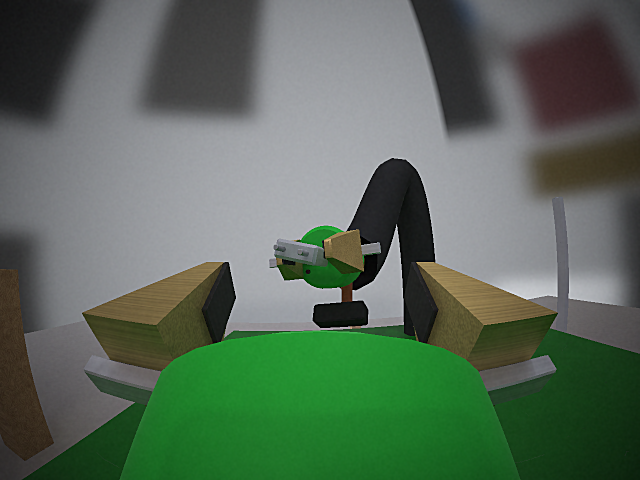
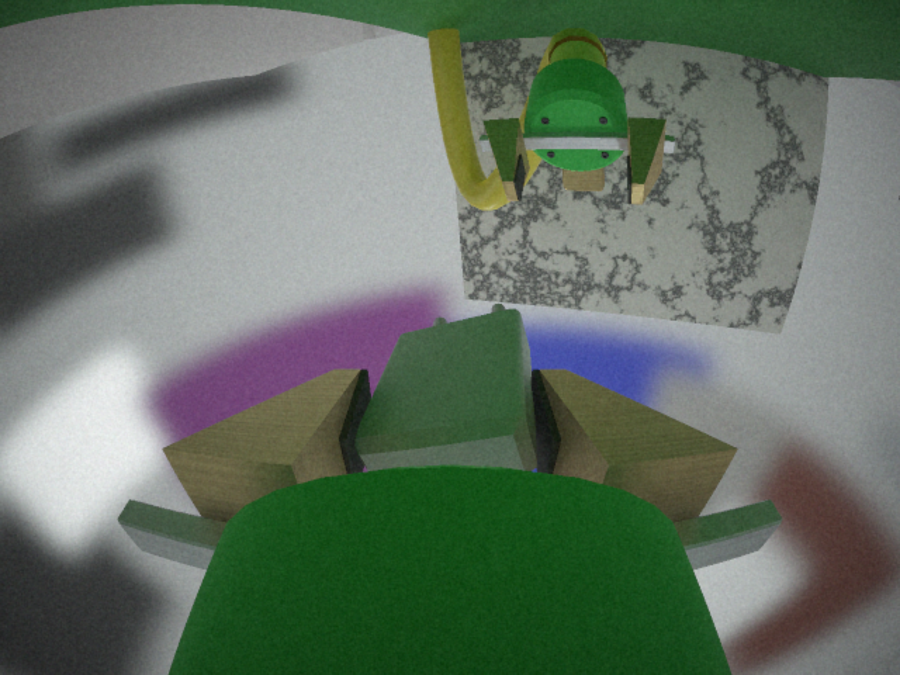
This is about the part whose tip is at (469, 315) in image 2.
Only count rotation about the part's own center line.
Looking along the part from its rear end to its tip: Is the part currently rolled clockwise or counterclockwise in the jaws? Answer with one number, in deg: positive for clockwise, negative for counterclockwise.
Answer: -18
